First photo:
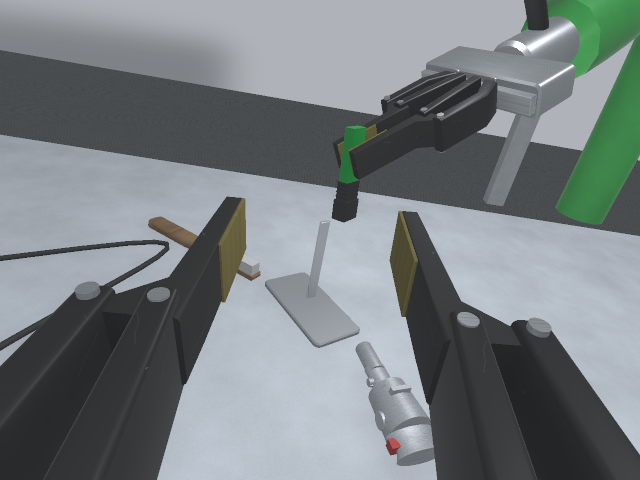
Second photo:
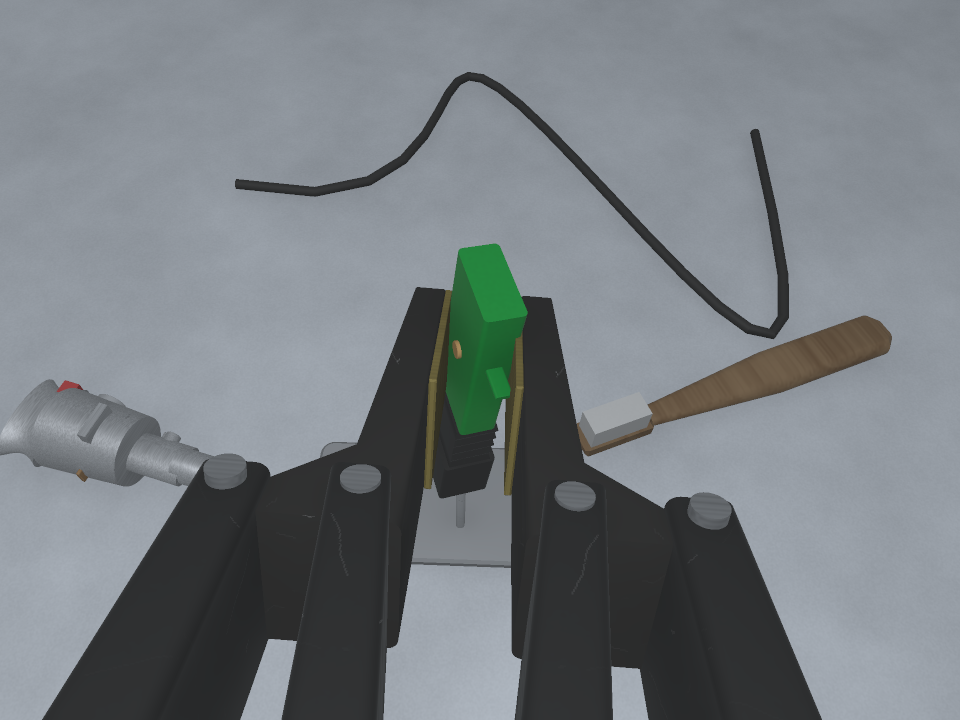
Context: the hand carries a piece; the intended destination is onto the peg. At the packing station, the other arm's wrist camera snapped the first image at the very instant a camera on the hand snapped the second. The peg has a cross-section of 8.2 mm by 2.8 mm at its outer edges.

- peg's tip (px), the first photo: (325, 221)
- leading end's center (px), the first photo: (343, 217)
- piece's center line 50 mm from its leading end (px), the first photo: (353, 148)
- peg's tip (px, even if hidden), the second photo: (462, 408)
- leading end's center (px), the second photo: (453, 461)
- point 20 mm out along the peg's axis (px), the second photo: (462, 361)
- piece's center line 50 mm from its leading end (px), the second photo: (481, 332)
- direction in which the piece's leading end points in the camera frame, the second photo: [-0.13, 0.56, 0.82]
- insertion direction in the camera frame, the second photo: [-0.03, 0.56, 0.83]
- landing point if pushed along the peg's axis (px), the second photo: (453, 464)
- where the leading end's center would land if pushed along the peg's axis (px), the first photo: (343, 219)
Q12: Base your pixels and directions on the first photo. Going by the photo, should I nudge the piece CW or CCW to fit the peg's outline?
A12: Nudge it 19° CW.
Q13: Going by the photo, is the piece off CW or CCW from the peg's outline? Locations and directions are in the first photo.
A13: It's off 19° CCW.
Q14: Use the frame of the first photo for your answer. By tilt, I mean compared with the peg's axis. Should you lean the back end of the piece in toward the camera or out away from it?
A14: toward
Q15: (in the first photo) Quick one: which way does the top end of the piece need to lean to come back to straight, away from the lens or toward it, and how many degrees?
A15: Toward the lens, 4°
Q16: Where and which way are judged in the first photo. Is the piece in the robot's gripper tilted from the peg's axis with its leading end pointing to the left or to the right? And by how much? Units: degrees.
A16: right, 4°
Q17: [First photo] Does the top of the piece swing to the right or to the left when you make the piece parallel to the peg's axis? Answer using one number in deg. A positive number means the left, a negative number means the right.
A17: -4
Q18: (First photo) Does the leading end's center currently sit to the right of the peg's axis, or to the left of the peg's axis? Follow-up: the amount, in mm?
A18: right, 12.5 mm
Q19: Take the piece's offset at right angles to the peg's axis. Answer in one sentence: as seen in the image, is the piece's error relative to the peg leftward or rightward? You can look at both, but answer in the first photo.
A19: Its error is rightward.
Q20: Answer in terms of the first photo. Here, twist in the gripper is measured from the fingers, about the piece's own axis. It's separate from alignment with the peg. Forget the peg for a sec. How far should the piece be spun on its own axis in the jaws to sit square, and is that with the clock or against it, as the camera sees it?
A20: 21 degrees with the clock
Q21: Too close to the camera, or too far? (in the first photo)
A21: Too far.
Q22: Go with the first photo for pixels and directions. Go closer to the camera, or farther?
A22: Closer.
